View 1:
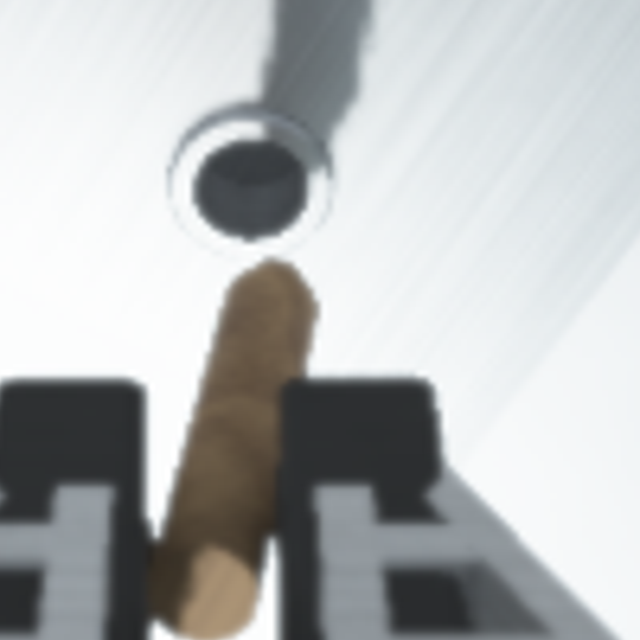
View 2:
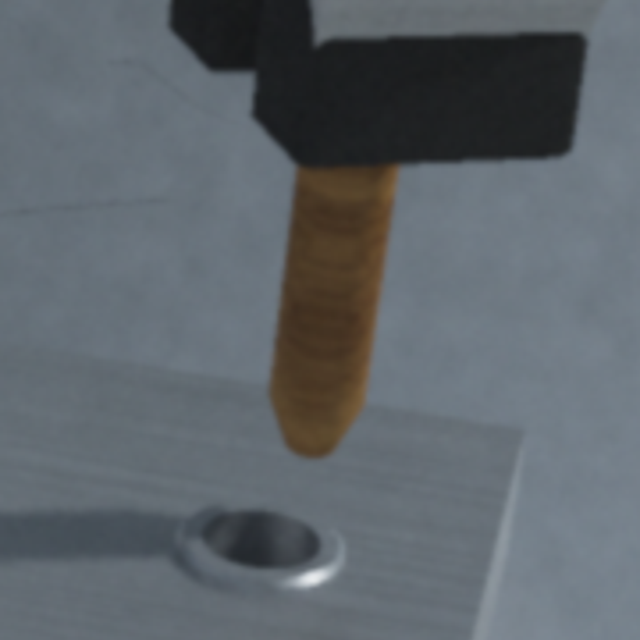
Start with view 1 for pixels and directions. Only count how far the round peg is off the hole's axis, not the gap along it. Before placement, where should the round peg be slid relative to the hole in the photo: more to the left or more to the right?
It should be slid more to the left.
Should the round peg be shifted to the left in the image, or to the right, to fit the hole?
It should be shifted to the left.
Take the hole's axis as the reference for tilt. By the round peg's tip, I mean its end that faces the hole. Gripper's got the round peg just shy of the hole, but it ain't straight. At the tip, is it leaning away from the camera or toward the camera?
Away
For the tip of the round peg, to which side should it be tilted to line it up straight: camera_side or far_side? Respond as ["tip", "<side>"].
["tip", "camera_side"]
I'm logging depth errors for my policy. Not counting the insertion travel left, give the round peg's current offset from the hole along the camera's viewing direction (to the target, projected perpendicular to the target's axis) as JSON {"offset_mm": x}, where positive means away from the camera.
{"offset_mm": 3.3}
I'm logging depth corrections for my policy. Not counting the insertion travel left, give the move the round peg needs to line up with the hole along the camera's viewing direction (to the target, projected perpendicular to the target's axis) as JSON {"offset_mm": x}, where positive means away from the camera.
{"offset_mm": -3.3}
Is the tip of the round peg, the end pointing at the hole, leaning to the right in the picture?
Yes
